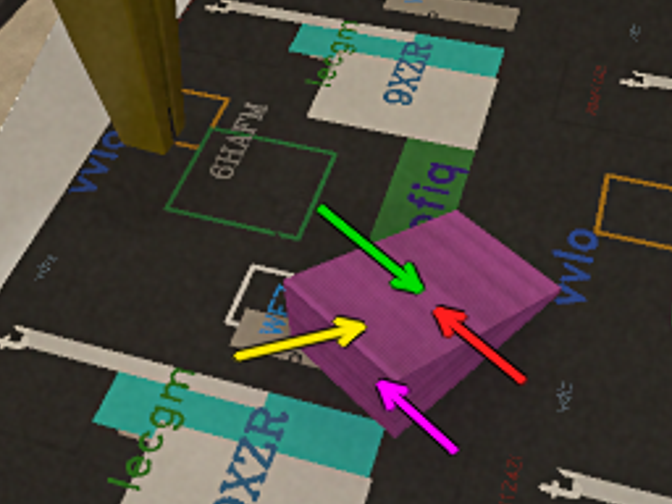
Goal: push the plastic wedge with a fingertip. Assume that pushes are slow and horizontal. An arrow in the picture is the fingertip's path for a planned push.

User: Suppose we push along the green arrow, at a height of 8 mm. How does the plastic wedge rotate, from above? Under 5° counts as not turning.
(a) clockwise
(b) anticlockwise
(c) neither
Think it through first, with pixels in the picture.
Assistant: The push goes from (321, 209) to (417, 288).
In the picture, it goes mostly right.
The center of mass is at (404, 316). Projected to the push's height, it's at (404, 324).
The push's line passes above the center of mass.
Pushing right, above the center of mass, turns it clockwise.
Answer: a
